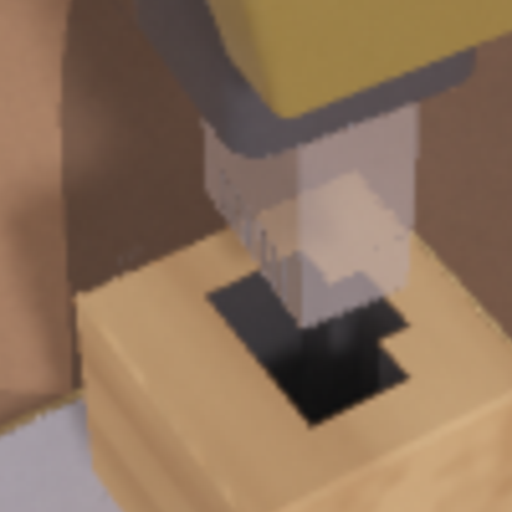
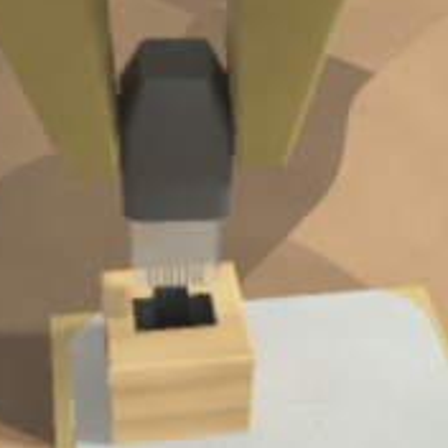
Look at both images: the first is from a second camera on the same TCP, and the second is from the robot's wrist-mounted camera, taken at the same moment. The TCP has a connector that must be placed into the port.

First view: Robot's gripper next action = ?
Turn the connector 4.3 degrees counterclockwise, as seen from its rear end. Then slide it straight in.
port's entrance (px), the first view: [306, 336]
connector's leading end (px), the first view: [305, 241]
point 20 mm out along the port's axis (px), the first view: [304, 90]
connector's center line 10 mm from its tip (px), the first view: [304, 114]
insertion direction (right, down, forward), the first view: [0.02, 0.69, 0.72]
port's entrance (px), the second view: [174, 312]
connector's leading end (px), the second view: [174, 271]
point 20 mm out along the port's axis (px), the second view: [174, 206]
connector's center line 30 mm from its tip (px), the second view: [175, 91]
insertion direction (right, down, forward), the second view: [0.00, 0.74, 0.67]
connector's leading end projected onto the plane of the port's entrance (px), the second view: [174, 312]
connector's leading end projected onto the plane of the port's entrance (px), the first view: [306, 336]
